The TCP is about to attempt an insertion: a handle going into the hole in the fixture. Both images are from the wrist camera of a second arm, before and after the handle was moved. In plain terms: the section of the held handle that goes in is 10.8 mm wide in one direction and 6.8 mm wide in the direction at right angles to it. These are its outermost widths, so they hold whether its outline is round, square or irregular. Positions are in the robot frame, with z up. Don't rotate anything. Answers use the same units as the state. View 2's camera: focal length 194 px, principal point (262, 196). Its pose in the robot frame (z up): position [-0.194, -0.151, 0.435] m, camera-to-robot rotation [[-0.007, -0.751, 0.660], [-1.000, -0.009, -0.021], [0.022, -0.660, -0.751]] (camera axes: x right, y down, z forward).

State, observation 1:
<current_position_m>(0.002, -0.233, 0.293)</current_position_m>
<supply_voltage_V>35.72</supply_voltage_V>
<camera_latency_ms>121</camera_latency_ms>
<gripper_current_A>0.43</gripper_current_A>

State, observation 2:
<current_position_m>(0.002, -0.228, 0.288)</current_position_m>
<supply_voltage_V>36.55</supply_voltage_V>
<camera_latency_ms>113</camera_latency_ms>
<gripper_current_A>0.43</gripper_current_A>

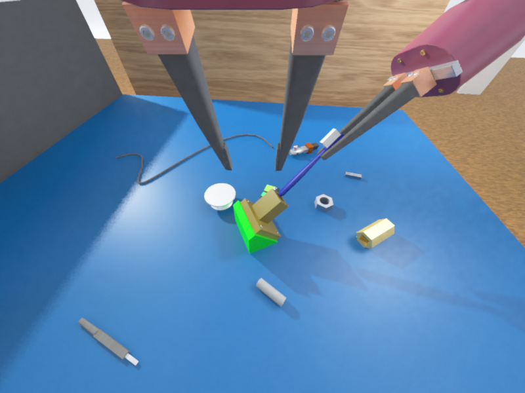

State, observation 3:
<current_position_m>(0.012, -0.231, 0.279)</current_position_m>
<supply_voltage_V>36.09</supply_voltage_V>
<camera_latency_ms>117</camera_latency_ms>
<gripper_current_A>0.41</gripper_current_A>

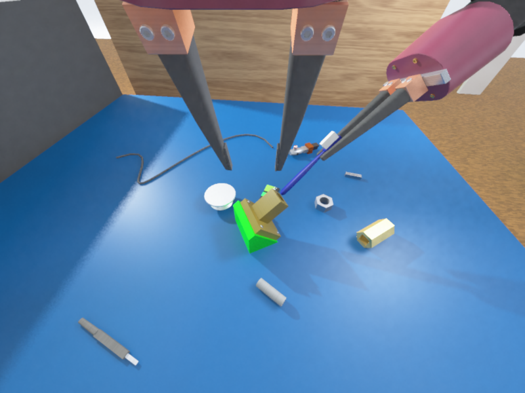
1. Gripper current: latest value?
0.41 A
